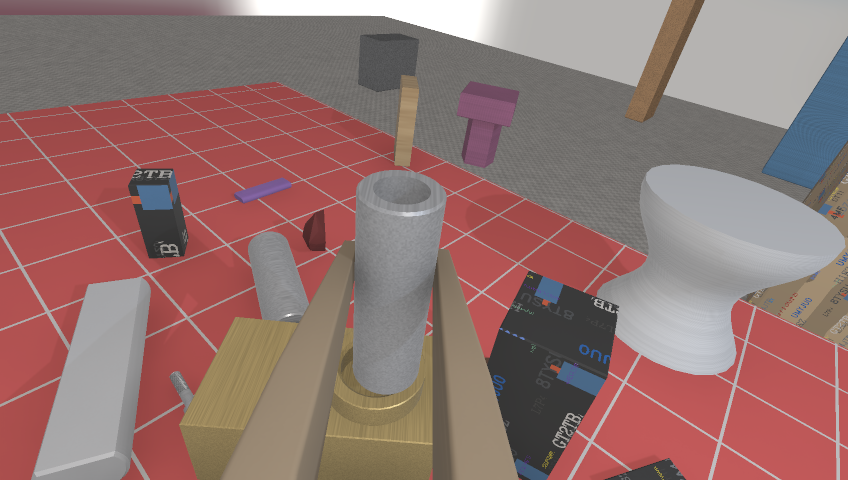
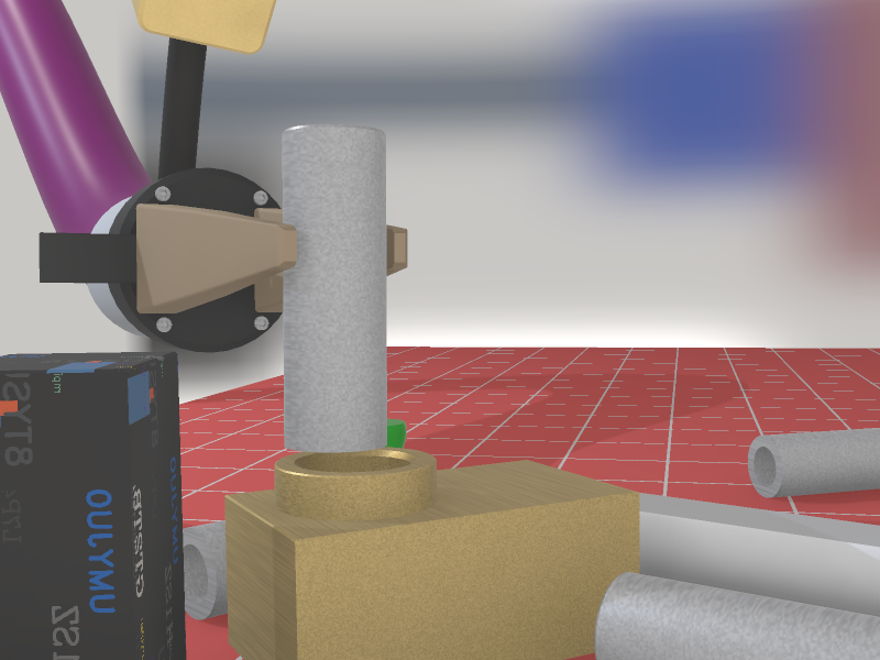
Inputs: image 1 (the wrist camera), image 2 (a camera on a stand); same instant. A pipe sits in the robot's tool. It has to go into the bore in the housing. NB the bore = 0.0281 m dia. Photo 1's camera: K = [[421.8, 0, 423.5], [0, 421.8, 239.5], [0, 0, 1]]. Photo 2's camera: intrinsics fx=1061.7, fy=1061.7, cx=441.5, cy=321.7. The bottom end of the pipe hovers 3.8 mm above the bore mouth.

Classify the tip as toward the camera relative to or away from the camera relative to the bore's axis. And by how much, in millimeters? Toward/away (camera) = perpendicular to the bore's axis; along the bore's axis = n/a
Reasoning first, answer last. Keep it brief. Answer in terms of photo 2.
Photo 2: tip at (336, 444), bore at (355, 460)
Photo 1: tip at (386, 365), bore at (376, 364)
Let g be the gap along the axis, d the offset away from photo 2's camera, and s the offset to the right in photo 2
s ≈ -4.9 mm
In photo 2 it looks 4.0 mm out along the axis: 0.98 g + 0.18 d = 4.0
In photo 1 it looks -0.2 mm out along the axis: 0.63 g - 0.72 d + 0.3 s = -0.2
Solving: g = 3.8 mm, d = 1.6 mm
Answer: away, 1.6 mm
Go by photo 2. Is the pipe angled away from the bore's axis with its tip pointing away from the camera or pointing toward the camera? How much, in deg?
toward, 1 degree
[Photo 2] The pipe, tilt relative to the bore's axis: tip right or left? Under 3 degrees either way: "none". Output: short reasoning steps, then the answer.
Tip at (336, 444)
50 mm back along its center line: (334, 247)
If it were straight, that would be at (331, 247)
The difference has a component of 3.0 px right
At about 4.0 px/mm, that's 3.0 / 4.0 = 0.8 mm
Its tail end leans asin(0.8 / 50) = 1° that way, so its tip points left
Answer: none
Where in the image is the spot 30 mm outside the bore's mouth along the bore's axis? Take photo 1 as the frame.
(381, 310)
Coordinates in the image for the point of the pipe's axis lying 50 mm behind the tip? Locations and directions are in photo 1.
(395, 267)
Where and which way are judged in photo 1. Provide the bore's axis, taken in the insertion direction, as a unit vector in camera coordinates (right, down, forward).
[-0.13, 0.82, 0.56]
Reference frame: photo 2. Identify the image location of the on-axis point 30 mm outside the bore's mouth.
(353, 341)
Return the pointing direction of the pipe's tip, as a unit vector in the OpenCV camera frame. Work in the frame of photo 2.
[0.00, 1.00, 0.03]
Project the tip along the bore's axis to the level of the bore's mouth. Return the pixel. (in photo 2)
(336, 459)
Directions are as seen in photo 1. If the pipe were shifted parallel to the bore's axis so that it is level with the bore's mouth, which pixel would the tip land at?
(385, 371)
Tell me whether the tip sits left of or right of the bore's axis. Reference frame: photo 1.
right
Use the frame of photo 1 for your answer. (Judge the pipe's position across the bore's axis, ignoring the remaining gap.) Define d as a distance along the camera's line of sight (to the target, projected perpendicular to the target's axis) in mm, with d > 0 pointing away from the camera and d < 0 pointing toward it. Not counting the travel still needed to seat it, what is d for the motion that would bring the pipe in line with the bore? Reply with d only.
3.3
